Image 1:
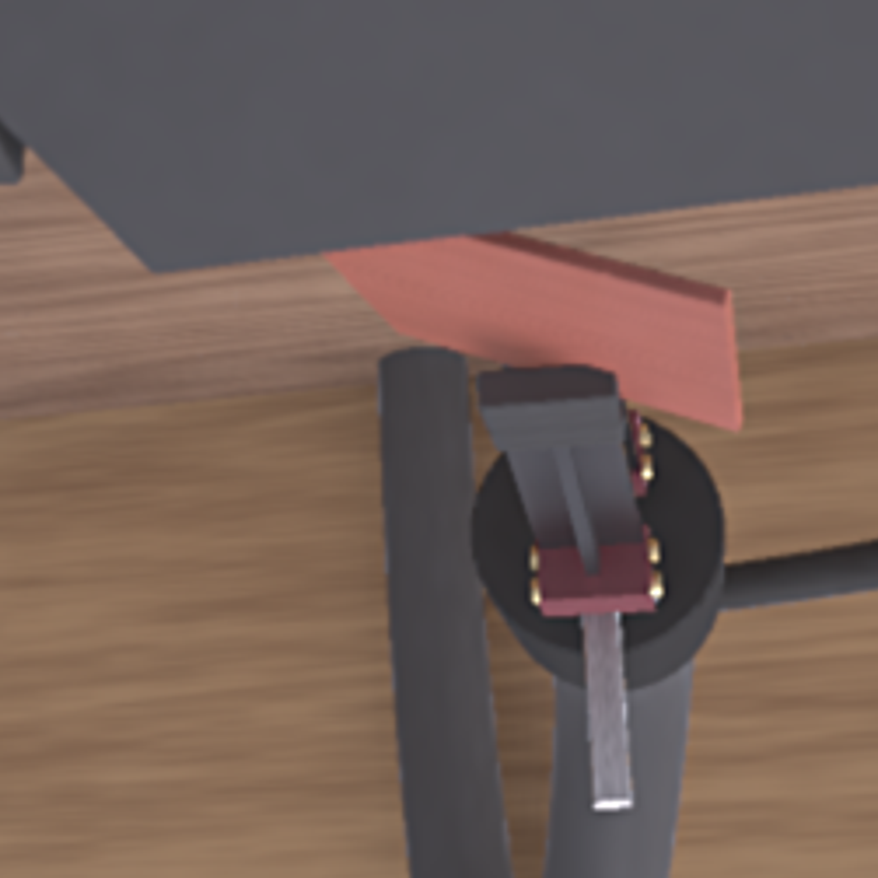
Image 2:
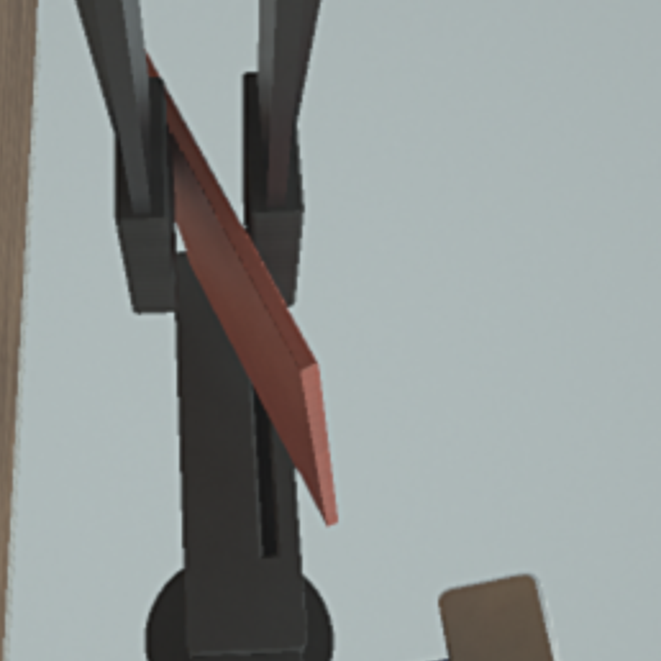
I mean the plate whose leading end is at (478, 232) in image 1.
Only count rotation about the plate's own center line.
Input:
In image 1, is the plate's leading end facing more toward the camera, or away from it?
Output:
Toward

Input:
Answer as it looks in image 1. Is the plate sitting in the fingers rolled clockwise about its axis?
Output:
Yes

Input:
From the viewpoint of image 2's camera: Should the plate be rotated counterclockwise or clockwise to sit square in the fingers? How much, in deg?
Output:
22° clockwise

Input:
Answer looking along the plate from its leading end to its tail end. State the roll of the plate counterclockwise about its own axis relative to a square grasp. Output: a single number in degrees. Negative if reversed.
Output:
-22

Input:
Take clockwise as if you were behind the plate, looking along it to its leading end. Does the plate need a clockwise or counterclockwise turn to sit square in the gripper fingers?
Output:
Clockwise
